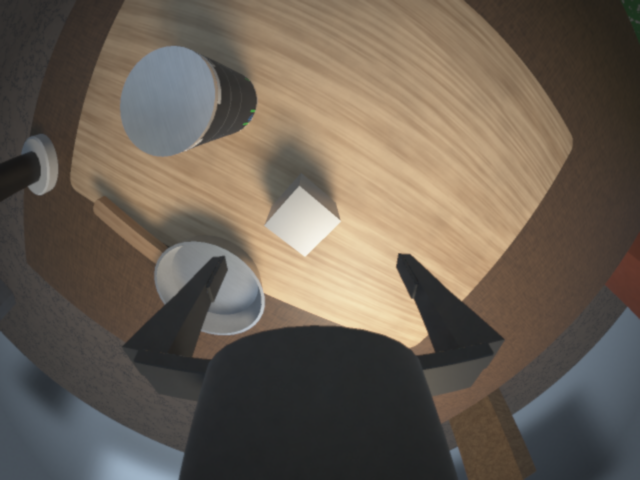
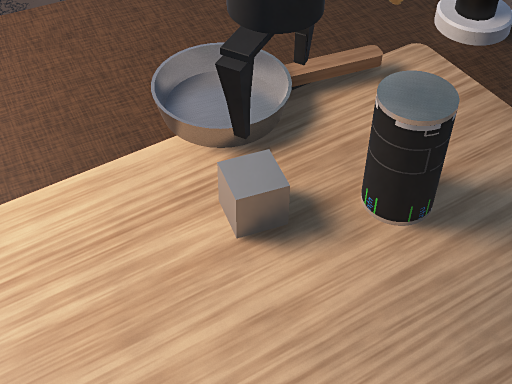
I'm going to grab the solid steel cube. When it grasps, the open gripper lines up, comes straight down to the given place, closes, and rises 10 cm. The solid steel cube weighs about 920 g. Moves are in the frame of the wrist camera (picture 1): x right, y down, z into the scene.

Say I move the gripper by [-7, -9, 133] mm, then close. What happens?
It slips out as the fingers close.

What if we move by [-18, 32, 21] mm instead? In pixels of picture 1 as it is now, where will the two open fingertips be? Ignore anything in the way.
[214, 308] and [358, 308]

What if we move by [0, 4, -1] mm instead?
[226, 269] and [396, 266]

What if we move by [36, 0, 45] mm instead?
[298, 257] and [424, 254]

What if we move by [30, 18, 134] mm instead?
[299, 268] and [386, 266]

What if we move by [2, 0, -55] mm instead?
[179, 275] and [445, 271]

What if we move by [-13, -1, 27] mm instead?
[223, 257] and [365, 255]

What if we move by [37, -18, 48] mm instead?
[300, 232] and [424, 231]

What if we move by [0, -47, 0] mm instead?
[228, 178] and [395, 176]
